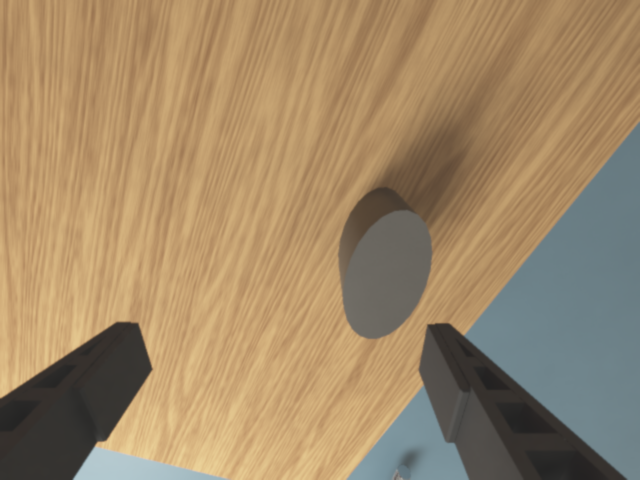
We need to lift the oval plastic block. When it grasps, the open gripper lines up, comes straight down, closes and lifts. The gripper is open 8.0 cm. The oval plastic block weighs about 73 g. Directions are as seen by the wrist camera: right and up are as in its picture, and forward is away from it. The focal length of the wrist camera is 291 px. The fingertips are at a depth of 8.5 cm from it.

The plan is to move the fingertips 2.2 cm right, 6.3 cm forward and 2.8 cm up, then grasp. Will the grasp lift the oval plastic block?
Yes.

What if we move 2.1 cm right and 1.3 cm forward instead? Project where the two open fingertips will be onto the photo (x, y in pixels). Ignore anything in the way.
(233, 332) and (472, 333)

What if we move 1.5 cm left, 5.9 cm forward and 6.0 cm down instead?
(187, 424) and (348, 425)
